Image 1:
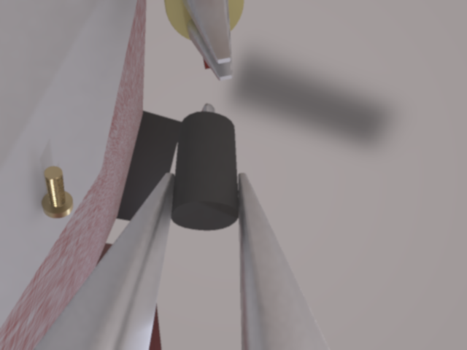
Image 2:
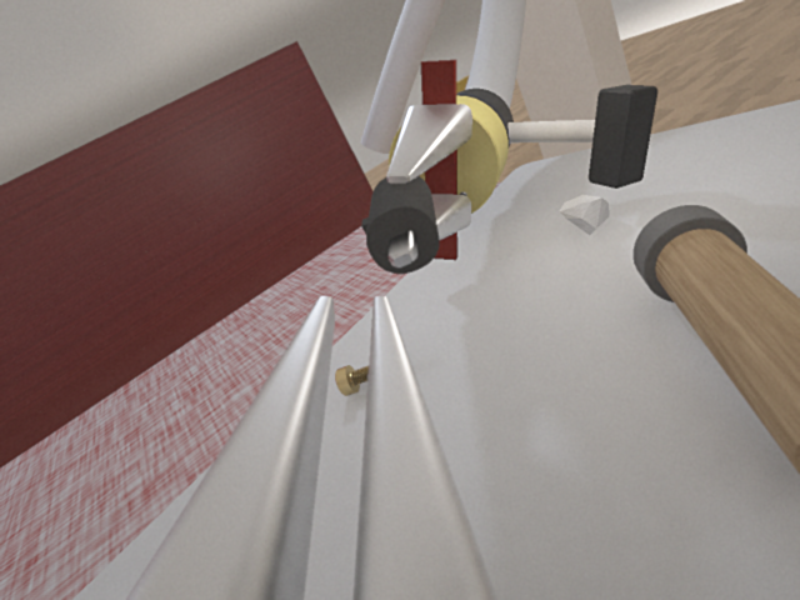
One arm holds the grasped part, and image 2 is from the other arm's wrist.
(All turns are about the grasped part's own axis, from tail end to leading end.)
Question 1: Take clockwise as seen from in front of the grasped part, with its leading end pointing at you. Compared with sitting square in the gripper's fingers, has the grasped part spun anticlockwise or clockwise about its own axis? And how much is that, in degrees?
Anticlockwise, 22°

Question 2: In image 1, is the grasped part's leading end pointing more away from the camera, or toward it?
Away

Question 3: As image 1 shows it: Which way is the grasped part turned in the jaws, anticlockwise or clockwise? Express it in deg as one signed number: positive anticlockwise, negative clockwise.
-22

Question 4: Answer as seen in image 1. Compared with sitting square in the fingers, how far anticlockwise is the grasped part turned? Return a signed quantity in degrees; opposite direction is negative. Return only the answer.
-22

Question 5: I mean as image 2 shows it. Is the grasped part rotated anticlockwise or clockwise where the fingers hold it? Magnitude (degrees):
Anticlockwise, 22°
